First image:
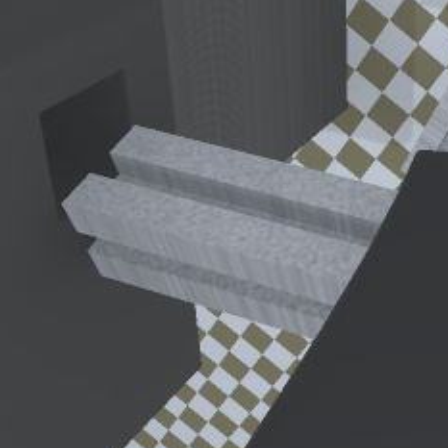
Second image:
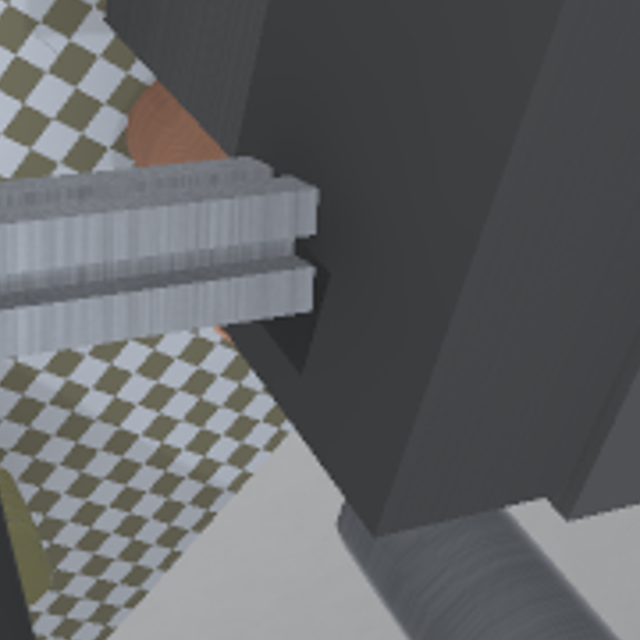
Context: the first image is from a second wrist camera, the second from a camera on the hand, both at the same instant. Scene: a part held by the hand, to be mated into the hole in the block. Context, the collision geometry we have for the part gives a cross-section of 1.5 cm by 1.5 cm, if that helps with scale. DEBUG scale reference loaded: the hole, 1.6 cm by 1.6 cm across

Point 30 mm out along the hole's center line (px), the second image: (61, 317)
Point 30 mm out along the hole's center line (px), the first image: (293, 193)
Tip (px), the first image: (118, 200)
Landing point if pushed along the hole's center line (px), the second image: (294, 228)
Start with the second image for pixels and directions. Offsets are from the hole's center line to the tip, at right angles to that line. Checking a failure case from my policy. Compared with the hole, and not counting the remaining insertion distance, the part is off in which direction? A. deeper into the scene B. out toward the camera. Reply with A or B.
B
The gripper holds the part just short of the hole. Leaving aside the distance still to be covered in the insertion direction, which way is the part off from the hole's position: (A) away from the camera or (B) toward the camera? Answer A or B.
B
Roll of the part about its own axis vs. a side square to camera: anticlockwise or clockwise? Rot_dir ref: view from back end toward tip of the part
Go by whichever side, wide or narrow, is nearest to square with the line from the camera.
Clockwise
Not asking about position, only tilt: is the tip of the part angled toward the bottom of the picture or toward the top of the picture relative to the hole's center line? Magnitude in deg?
0.0°
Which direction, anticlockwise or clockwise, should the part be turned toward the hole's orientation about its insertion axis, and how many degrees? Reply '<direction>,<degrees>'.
clockwise,16.9
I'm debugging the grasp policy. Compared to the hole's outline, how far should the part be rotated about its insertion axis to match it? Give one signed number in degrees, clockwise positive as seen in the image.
16.9°
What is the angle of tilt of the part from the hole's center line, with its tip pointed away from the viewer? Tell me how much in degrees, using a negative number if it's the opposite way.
0.0
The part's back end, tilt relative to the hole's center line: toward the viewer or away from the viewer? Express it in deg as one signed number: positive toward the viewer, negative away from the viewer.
0.0
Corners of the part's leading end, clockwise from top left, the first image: (135, 125), (166, 197), (101, 275), (61, 203)
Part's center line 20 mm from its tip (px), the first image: (245, 235)
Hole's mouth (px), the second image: (281, 285)
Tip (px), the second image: (278, 230)
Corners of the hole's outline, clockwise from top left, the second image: (261, 198), (330, 273), (301, 376), (238, 295)
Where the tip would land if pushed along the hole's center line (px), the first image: (104, 196)
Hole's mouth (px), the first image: (94, 141)
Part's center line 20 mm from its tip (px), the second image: (130, 248)
